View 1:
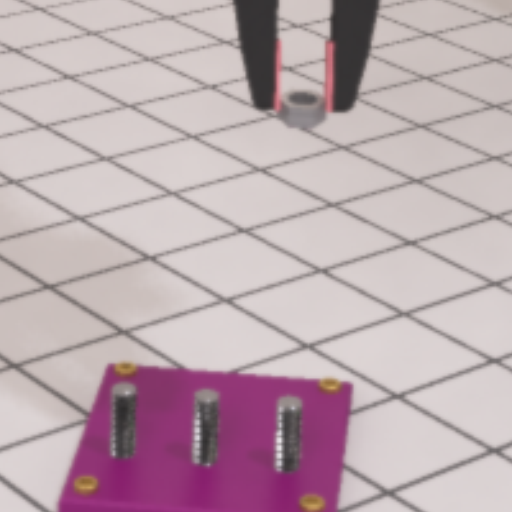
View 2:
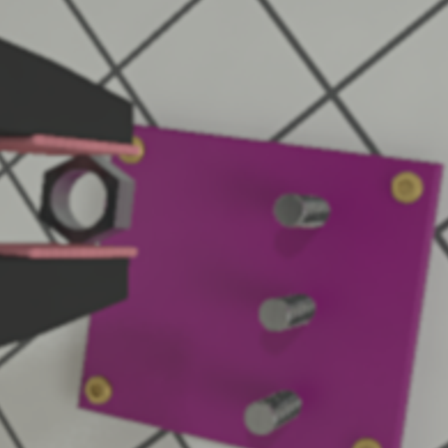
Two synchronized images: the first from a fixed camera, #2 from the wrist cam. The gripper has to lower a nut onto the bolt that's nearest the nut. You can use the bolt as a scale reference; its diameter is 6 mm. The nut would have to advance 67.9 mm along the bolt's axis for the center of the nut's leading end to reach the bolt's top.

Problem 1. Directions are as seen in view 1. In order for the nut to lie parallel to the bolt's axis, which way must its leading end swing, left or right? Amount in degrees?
Right, 1°

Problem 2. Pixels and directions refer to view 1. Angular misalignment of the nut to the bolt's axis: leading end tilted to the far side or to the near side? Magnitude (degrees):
Far side, 6°

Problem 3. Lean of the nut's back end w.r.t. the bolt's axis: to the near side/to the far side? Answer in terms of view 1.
Near side

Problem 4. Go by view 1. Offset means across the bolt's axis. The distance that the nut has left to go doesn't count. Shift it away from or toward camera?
Toward

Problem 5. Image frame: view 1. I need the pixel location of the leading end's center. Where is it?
(301, 119)

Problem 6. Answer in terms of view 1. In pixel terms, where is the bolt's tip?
(289, 401)

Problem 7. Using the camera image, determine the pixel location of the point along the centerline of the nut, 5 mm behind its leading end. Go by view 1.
(302, 99)

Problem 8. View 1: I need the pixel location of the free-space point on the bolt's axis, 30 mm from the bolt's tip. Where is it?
(295, 280)

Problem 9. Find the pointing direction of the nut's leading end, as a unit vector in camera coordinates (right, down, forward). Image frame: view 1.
[-0.05, 0.94, 0.33]

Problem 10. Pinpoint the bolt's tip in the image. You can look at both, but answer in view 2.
(289, 210)

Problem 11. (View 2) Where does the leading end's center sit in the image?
(96, 200)

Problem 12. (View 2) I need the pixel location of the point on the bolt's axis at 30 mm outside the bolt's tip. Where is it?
(228, 206)

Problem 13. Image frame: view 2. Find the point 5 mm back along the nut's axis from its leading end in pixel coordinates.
(78, 199)

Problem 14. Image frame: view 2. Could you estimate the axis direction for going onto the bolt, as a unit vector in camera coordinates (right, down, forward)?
[0.36, 0.00, 0.93]

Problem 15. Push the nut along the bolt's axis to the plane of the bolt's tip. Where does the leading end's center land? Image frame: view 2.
(277, 210)

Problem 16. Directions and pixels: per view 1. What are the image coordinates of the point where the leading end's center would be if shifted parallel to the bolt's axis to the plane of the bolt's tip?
(289, 396)

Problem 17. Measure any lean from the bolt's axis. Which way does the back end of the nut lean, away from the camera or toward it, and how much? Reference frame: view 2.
Toward the camera, 6 degrees.

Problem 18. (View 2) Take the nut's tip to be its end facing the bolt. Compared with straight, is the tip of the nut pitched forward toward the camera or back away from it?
The tip is pitched back away from the camera.
